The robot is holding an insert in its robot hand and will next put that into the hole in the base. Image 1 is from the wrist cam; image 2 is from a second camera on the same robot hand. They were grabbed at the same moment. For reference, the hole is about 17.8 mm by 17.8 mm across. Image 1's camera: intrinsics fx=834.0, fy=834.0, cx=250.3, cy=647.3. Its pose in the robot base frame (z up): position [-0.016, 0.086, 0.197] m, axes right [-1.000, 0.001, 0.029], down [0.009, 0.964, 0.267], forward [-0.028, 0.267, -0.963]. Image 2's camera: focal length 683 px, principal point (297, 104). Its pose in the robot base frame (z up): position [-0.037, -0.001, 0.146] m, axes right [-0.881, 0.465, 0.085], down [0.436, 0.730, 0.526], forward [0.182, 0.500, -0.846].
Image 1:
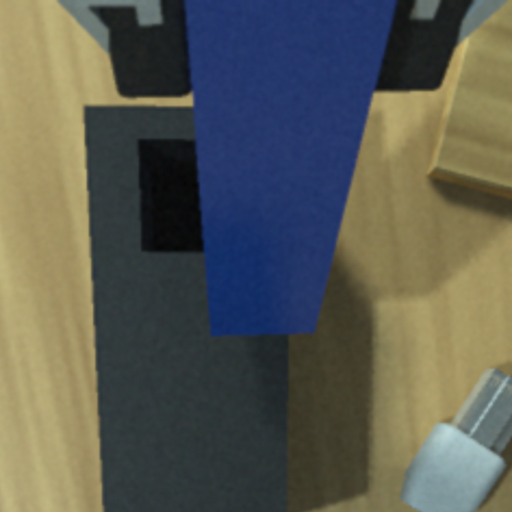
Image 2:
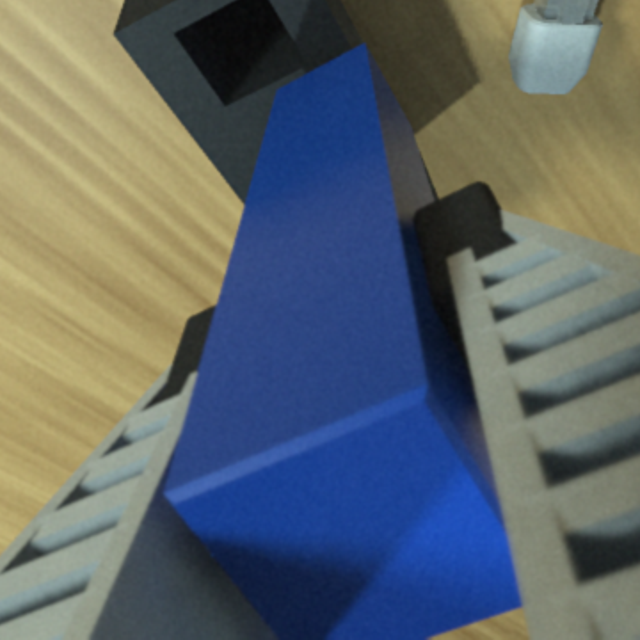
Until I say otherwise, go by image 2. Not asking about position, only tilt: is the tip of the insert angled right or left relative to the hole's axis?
Right

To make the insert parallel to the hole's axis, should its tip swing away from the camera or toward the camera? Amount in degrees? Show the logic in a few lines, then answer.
Tip at (344, 107)
50 mm back along its center line: (350, 253)
If it were straight, that would be at (406, 337)
The difference has a component of 78.1 px toward the camera
At about 6.17 px/mm, that's 78.1 / 6.17 = 12.7 mm
Its tail end leans asin(12.7 / 50) = 15° that way, so its tip points away from the camera
Answer: Toward, 15°

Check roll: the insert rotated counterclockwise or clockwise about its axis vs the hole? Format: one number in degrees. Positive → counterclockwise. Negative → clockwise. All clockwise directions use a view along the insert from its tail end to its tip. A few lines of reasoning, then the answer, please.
Across its tip, its midline runs from (304, 128) to (385, 86)
Matched to the hole, that would run from (303, 127) to (386, 87)
So it's rolled about 2° counterclockwise
Answer: 2

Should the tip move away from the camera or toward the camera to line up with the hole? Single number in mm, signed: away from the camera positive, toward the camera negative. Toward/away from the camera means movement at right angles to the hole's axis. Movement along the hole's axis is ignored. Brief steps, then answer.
Image 2: tip at (344, 107), hole at (242, 49)
Image 1: tip at (260, 284), hole at (190, 196)
Let g be the gap along the axis, d the offset away from image 2's camera, and s the offset to the right in image 2
s ≈ 16.4 mm
In image 2 it looks 10.8 mm out along the axis: 0.46 g + 0.88 d - 0.13 s = 10.8
In image 1 it looks -14.6 mm out along the axis: 0.23 g - 0.85 d - 0.47 s = -14.6
Solving: g = 8.3 mm, d = 10.4 mm
Answer: -10.4

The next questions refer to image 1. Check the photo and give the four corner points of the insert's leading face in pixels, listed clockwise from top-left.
(210, 237), (307, 234), (310, 331), (213, 334)

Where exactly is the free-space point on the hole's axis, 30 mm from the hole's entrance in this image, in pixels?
(182, 142)

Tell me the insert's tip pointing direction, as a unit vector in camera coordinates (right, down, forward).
[-0.02, 0.01, 1.00]

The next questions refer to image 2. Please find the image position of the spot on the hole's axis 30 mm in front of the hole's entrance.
(245, 145)

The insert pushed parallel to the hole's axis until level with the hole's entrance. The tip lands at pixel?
(338, 83)

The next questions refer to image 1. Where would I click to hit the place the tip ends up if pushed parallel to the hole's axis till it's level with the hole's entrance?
(258, 291)

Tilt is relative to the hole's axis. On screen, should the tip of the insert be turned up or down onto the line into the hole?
up

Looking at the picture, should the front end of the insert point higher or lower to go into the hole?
higher
